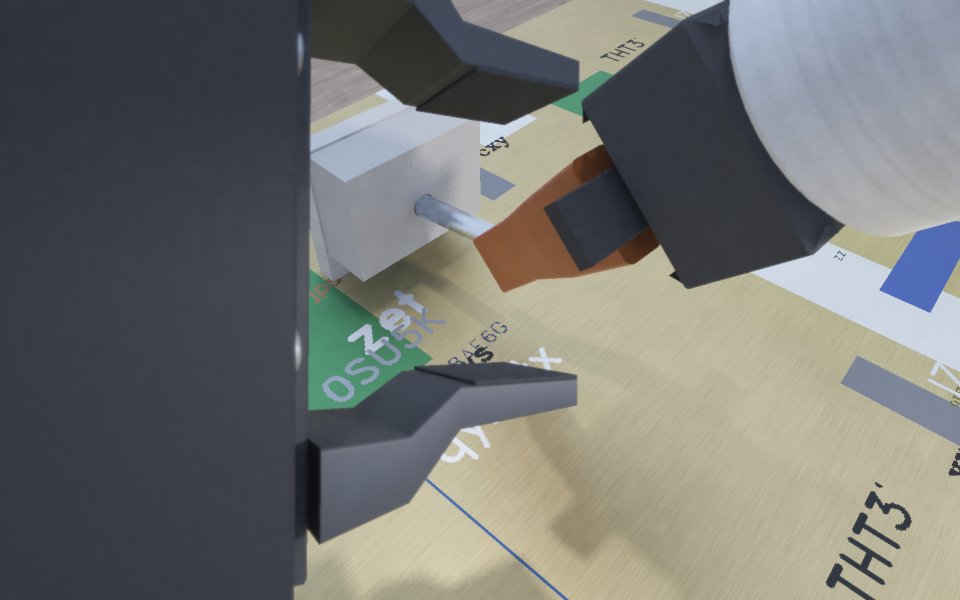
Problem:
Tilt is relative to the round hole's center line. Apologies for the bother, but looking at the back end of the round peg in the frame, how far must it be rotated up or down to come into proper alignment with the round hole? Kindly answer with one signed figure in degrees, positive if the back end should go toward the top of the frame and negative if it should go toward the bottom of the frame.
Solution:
-5.9°
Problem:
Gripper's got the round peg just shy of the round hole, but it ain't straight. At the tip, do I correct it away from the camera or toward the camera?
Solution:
Toward
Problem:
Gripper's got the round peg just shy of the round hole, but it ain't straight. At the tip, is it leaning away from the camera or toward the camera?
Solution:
Away
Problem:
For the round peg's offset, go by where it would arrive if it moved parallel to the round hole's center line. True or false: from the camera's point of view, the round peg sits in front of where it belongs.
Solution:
True
